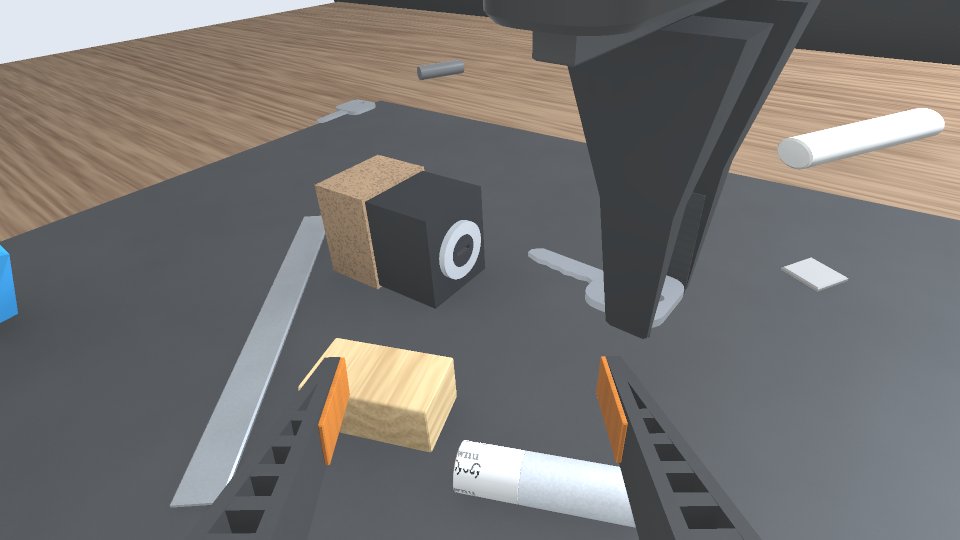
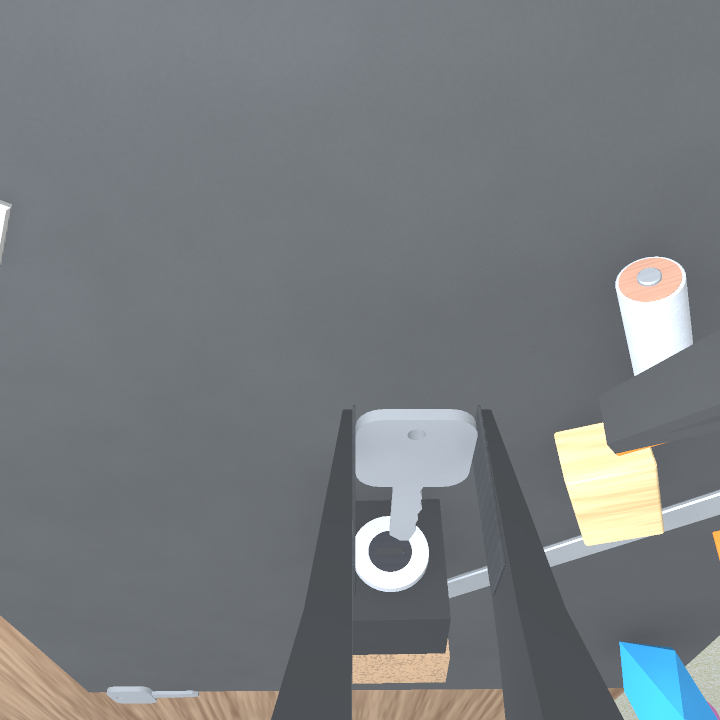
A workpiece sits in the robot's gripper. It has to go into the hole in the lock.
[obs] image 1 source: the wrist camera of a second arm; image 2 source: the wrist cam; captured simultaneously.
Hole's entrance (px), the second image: (390, 550)
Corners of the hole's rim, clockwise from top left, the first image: (456, 252), (469, 243), (469, 248), (457, 257)
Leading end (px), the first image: (530, 252)
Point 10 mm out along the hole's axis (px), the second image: (389, 536)
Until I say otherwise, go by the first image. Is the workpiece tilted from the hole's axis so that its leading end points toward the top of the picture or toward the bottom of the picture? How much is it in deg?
Up, 2.8°
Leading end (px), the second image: (404, 537)
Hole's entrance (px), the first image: (463, 250)
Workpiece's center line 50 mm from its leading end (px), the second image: (416, 427)
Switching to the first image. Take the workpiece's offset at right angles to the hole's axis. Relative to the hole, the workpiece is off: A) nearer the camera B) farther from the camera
A
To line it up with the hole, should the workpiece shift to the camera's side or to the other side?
the other side
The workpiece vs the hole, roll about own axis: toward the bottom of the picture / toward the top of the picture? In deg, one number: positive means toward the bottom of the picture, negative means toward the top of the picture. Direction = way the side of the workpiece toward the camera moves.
0.0
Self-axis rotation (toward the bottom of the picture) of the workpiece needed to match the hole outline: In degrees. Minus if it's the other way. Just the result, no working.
0.0
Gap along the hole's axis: 34.4 mm
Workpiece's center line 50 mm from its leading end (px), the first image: (659, 302)
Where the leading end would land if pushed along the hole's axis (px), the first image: (455, 228)
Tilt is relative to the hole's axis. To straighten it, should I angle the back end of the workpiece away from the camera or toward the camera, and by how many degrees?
Away from the camera, 1.5 degrees
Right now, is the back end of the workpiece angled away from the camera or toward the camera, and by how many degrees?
Toward the camera, 1.5 degrees
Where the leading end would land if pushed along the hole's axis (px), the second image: (403, 587)
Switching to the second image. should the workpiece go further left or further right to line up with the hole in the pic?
further left
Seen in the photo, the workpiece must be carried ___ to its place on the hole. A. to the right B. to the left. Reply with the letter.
B
